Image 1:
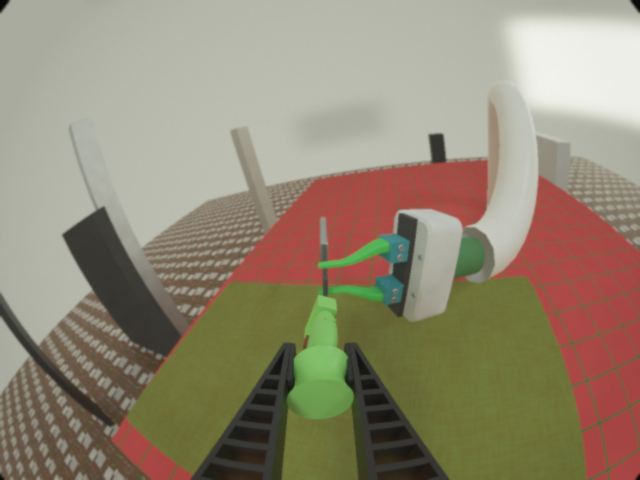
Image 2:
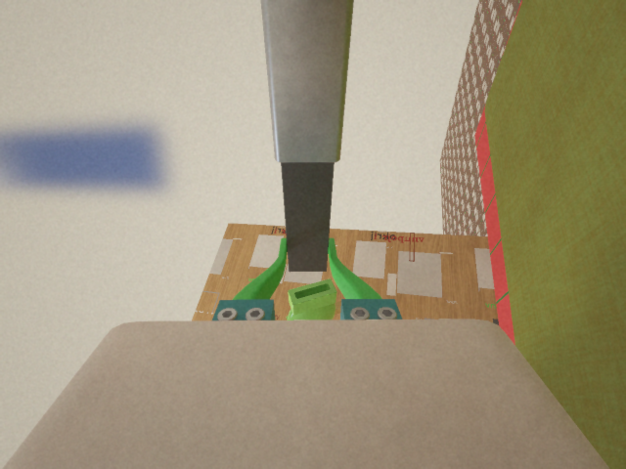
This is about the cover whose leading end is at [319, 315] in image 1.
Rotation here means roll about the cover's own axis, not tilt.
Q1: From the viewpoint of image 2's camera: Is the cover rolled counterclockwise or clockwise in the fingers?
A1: Counterclockwise
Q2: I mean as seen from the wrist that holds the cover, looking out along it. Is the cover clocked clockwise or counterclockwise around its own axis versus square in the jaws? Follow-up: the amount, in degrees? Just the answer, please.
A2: Clockwise, 18°
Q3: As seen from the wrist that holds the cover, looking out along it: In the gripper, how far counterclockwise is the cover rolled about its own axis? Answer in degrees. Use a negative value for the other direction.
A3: -18
